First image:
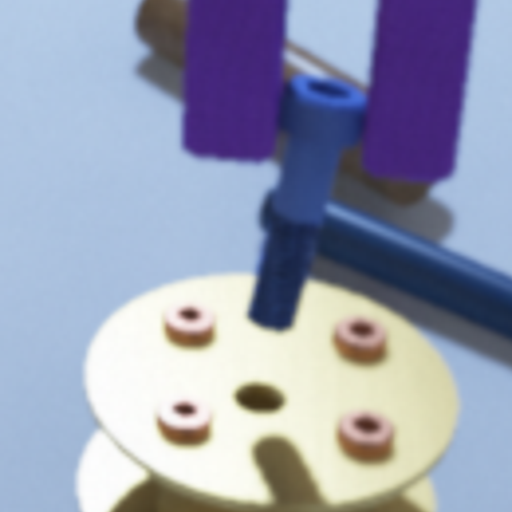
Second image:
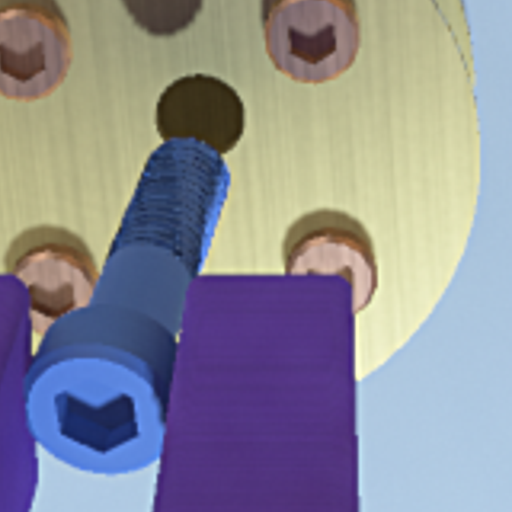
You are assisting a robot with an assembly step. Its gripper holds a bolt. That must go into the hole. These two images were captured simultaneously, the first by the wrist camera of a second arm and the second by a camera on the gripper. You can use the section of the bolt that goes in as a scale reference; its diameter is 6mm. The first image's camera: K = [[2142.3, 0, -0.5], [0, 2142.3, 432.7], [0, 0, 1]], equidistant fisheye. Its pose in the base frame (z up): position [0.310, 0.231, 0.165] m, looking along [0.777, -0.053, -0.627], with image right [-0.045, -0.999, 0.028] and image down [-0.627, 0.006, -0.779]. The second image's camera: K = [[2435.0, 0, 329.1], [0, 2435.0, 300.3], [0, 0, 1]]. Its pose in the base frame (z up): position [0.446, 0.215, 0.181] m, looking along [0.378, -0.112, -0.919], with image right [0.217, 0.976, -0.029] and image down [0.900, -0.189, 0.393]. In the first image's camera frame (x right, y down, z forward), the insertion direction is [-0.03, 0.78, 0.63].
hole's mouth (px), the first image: (259, 398)
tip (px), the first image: (269, 322)
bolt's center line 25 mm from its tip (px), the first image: (322, 114)
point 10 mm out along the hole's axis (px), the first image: (268, 326)
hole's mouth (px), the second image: (200, 117)
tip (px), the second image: (188, 174)
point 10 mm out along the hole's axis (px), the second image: (188, 166)
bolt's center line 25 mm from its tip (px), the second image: (107, 388)
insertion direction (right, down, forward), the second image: [0.03, -0.39, 0.92]
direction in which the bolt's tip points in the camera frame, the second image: [0.14, -0.54, 0.83]
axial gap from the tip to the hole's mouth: 10.2 mm
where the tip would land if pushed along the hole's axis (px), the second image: (200, 125)
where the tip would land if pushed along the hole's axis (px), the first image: (260, 395)

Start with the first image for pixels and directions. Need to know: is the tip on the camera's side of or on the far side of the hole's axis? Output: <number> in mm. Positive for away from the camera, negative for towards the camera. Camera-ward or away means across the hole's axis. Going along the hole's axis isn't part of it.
0.6

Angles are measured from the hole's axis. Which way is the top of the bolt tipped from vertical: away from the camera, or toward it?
away

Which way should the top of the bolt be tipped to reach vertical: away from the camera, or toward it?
toward

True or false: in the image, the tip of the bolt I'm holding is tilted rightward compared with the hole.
False

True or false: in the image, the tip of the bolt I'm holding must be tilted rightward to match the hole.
True

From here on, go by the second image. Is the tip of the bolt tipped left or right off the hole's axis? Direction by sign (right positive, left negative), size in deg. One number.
3.9

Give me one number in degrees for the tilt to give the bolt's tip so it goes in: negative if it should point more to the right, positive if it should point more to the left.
+3.9°
